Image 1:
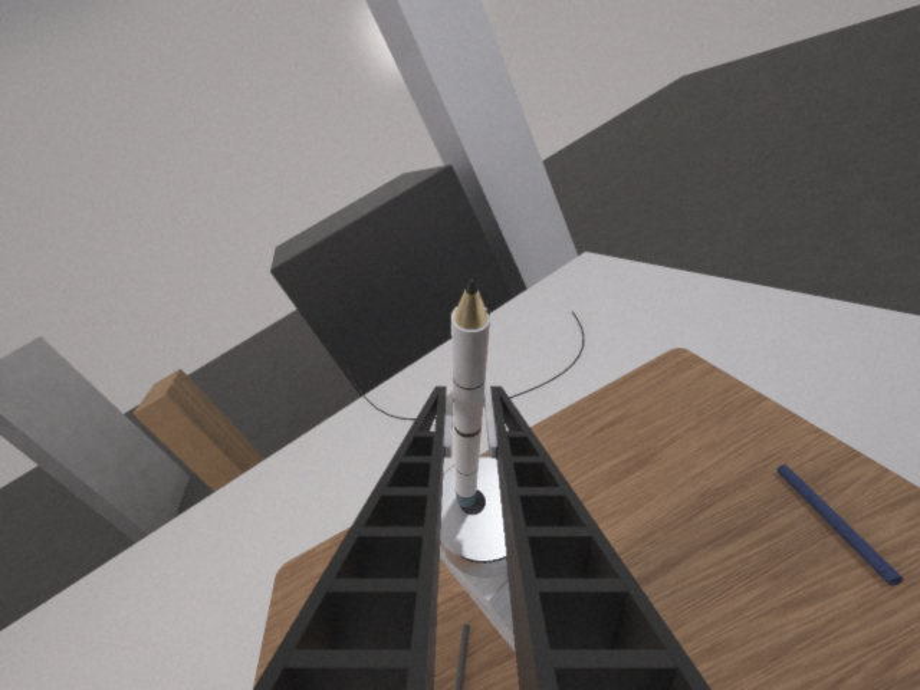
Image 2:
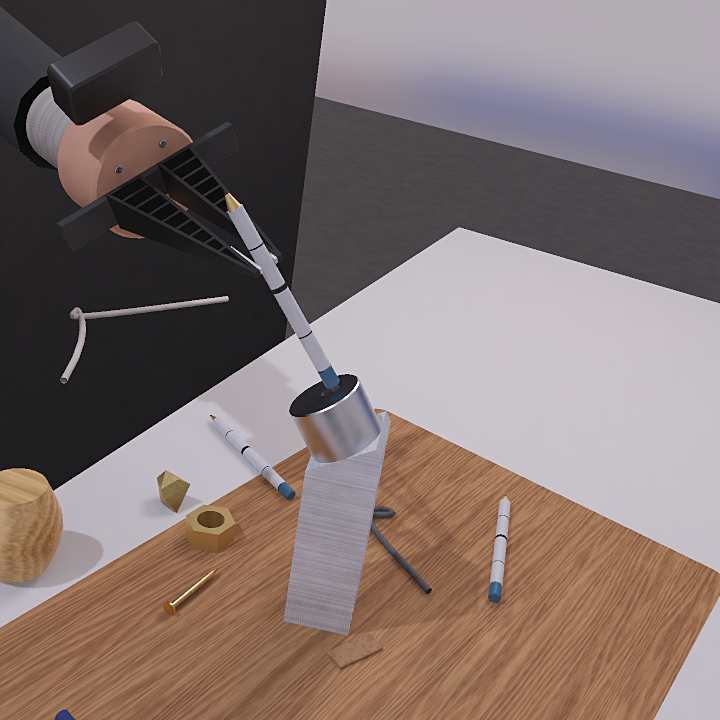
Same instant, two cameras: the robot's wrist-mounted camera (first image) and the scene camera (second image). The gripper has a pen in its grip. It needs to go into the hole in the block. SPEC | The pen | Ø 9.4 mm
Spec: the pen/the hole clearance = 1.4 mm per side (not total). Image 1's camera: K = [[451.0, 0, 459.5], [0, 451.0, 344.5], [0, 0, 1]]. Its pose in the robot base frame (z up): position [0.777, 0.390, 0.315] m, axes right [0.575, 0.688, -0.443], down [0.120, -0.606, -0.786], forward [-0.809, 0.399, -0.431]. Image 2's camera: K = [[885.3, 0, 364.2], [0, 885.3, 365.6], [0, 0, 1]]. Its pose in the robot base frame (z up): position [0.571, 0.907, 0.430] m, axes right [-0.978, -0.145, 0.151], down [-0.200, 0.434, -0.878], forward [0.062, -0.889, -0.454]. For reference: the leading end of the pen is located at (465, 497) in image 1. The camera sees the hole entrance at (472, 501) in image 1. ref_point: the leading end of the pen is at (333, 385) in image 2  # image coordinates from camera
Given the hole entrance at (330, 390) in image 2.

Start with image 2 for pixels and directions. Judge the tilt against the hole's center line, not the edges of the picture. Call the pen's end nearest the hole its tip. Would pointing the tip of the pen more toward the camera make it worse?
No

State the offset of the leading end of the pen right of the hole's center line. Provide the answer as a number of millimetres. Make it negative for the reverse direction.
+3.3

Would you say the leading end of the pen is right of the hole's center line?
Yes

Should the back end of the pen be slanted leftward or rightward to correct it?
It should be slanted rightward.

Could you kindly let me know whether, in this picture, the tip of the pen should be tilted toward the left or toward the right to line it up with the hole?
The tip should be tilted toward the left.
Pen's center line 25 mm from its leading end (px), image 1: (466, 476)
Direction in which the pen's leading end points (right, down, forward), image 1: [0.00, 0.62, 0.79]
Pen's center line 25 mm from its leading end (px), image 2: (314, 351)
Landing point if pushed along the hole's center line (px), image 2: (335, 388)
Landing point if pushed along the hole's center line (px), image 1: (466, 499)
